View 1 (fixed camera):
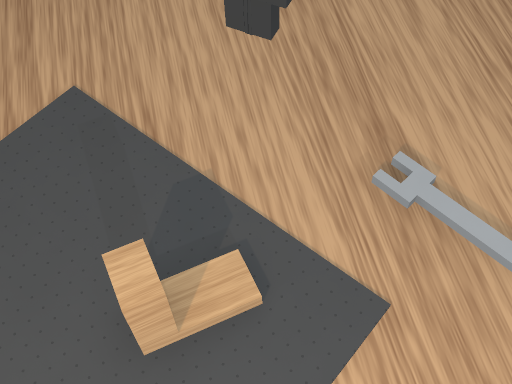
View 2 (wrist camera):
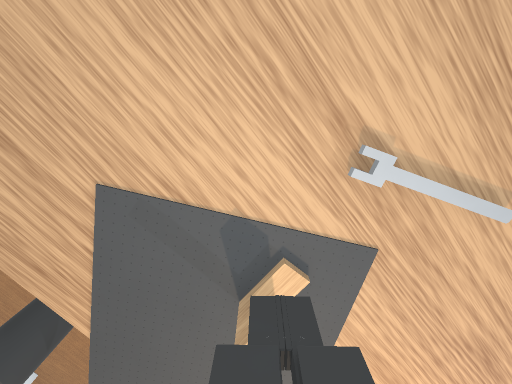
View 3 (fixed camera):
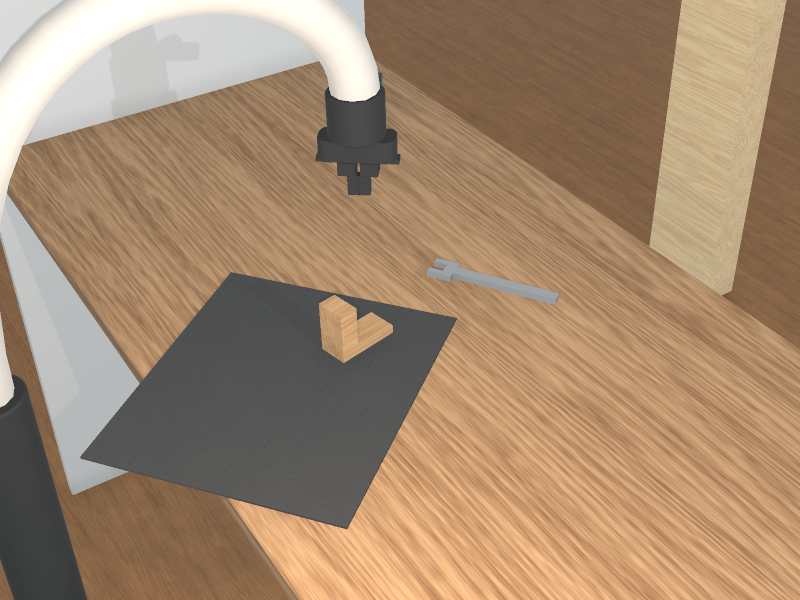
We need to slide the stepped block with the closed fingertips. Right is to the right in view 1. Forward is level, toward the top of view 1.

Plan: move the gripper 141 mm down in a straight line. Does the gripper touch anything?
No.
